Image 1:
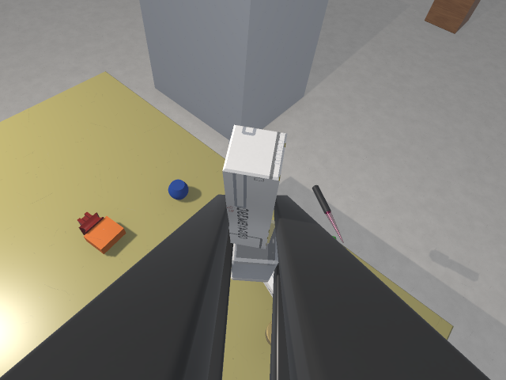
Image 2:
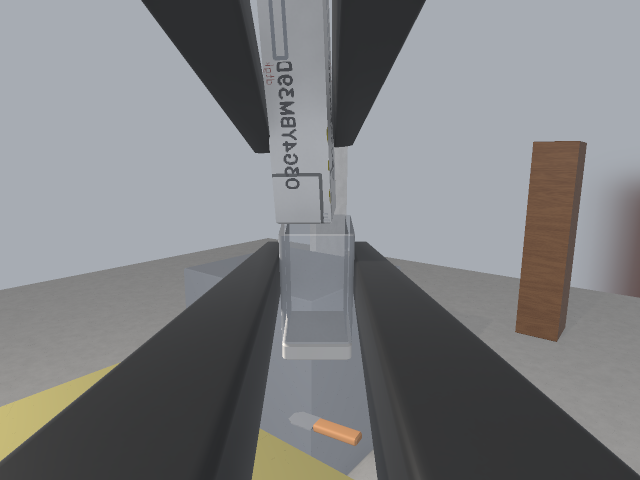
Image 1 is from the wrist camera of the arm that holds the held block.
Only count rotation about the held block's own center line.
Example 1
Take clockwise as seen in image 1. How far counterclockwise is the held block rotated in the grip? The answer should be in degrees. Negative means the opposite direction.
-9.6

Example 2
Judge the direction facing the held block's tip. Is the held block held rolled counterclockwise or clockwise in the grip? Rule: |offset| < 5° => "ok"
Counterclockwise

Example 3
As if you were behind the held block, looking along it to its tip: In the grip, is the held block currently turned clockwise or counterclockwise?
Clockwise

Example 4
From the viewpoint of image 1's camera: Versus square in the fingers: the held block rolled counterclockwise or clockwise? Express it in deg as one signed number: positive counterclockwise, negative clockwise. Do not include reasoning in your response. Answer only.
-9.6
